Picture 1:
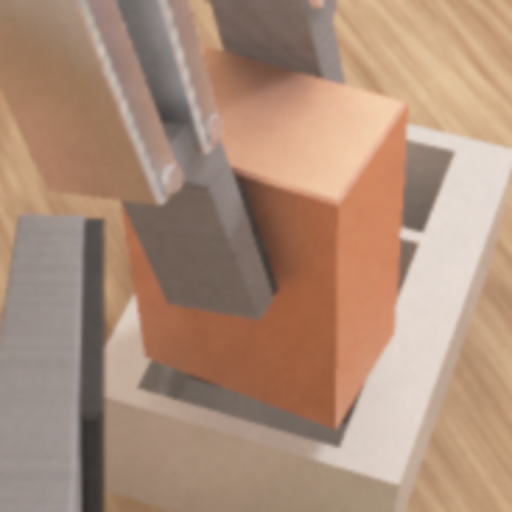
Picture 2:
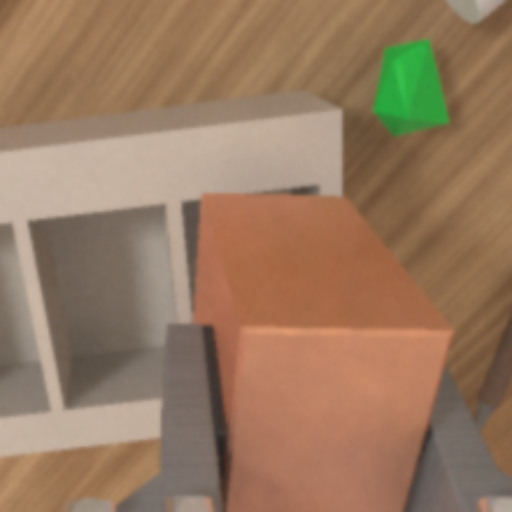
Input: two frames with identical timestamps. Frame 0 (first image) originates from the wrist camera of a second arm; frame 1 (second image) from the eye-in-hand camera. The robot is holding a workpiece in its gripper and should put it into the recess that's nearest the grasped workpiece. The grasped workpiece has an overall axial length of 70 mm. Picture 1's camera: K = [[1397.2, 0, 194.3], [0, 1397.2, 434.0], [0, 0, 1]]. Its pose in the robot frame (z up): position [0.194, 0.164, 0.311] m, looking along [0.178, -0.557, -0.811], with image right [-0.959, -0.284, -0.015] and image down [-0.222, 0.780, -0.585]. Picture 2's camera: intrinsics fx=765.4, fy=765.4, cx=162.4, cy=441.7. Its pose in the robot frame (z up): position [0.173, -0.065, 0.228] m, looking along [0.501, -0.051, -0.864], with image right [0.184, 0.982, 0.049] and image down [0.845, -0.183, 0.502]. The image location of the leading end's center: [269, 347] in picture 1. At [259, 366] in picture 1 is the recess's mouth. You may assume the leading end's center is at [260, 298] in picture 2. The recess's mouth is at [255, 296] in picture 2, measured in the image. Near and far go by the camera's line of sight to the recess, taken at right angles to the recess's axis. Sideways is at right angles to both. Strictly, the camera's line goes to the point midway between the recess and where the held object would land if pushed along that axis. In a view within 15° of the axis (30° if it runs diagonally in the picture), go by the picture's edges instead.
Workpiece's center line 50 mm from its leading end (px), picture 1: [262, 191]
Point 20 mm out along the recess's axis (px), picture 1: [261, 313]
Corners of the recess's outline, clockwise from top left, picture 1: [185, 291], [379, 345], [339, 448], [136, 388]
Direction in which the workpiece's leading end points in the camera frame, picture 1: [0.07, 0.61, 0.79]
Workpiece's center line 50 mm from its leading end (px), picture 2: [300, 405]
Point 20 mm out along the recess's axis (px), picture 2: [268, 325]
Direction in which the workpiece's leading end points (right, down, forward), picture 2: [-0.04, -0.56, 0.83]
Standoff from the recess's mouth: 8.5 mm
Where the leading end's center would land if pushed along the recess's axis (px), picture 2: [255, 287]
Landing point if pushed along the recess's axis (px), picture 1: [268, 369]
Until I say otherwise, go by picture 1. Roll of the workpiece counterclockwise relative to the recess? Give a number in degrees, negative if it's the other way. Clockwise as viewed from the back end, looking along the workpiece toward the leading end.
-8
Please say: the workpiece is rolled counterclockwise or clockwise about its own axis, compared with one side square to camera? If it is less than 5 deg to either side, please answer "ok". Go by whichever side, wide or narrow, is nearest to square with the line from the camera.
Clockwise
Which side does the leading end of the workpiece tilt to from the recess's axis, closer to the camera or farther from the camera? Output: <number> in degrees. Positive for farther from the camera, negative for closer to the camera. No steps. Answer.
-2
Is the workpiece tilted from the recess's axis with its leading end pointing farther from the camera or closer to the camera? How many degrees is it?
Closer, 2 deg
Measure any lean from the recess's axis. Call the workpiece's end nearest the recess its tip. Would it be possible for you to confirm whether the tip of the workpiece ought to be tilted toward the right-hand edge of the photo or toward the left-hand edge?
It ought to be tilted toward the left-hand edge.
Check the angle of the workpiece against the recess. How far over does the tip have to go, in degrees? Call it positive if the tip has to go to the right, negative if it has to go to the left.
-3°
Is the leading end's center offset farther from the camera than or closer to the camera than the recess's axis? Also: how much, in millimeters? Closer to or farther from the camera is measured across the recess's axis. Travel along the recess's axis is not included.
Closer, 0.8 mm
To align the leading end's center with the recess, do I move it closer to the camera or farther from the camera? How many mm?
Farther, 0.8 mm
